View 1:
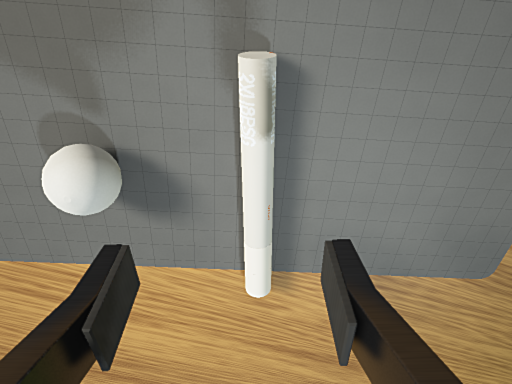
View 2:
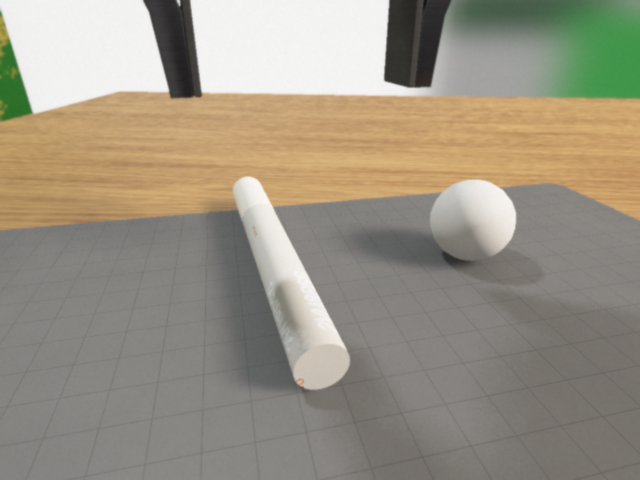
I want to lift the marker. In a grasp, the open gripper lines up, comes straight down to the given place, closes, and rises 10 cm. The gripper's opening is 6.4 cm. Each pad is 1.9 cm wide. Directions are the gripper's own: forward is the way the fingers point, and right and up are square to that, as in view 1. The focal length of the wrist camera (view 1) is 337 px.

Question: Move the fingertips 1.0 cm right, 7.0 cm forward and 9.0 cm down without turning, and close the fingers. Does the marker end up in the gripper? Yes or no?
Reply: Yes

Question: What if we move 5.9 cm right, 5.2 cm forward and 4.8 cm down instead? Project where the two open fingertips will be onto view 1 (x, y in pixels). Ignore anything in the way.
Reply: (288, 257) and (405, 254)

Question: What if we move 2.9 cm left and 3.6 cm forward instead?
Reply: (91, 206) and (239, 202)
